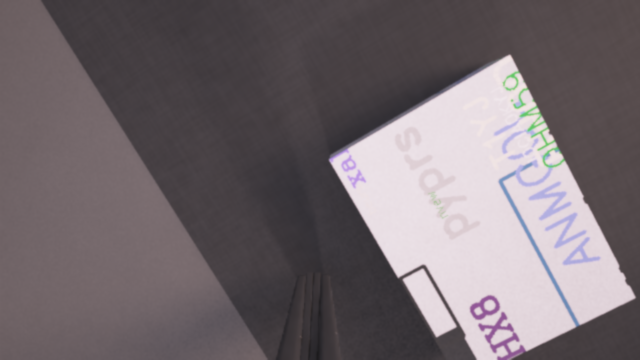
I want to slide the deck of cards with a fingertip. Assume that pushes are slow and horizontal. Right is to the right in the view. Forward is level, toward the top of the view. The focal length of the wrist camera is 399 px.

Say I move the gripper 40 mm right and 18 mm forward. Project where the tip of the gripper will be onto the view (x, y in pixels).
[431, 239]

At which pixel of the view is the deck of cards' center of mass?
[474, 222]

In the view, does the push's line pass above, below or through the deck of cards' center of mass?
Through it

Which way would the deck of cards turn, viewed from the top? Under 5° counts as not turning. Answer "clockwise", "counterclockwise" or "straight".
straight

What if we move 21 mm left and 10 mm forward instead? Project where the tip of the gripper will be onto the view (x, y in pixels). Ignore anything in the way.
[256, 257]

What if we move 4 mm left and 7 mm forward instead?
[302, 268]

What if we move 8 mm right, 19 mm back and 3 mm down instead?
[336, 333]

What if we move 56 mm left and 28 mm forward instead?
[155, 206]

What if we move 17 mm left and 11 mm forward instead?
[266, 256]
